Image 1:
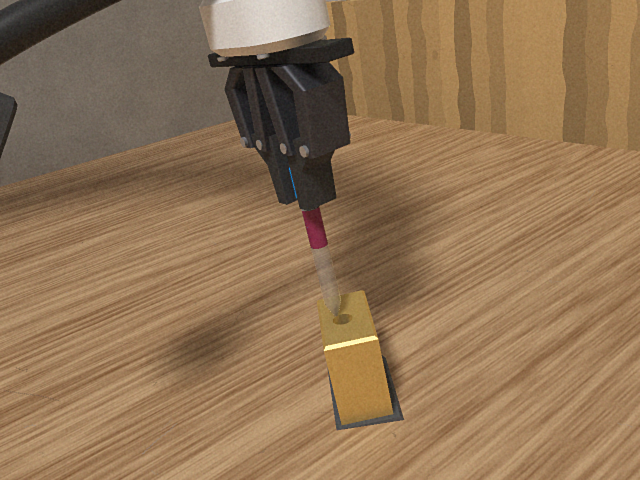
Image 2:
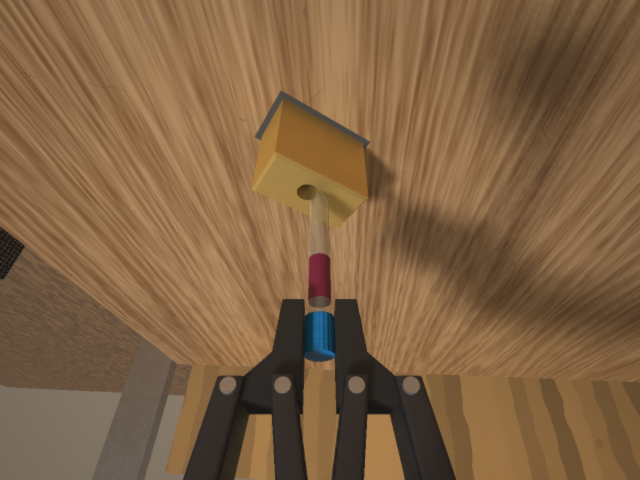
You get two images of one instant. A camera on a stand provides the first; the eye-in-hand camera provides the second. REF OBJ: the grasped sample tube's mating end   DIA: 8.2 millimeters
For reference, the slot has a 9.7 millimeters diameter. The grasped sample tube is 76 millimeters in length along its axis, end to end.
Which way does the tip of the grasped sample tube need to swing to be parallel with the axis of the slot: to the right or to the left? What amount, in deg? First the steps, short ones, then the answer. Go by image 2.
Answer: Tip at (319, 193)
50 mm back along its center line: (319, 286)
If it were straight, that would be at (316, 286)
The difference has a component of 2.7 px to the right
At about 2.72 px/mm, that's 2.7 / 2.72 = 1.0 mm
Its tail end leans asin(1.0 / 50) = 1° that way, so its tip points to the left
=> Right, 1°
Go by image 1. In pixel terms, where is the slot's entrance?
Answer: (342, 319)
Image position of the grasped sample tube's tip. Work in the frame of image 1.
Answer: (336, 315)
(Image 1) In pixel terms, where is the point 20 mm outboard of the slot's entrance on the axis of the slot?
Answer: (334, 282)
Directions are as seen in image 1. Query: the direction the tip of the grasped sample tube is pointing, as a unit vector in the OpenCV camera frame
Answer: [0.22, 0.90, 0.37]
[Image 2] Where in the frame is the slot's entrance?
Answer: (307, 192)
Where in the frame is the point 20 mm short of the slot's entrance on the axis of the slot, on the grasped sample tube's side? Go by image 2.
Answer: (305, 225)
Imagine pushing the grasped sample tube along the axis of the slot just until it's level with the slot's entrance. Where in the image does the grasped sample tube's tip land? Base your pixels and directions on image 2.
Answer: (319, 192)
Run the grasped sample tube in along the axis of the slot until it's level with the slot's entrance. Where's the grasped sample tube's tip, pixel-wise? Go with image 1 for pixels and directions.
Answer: (336, 315)
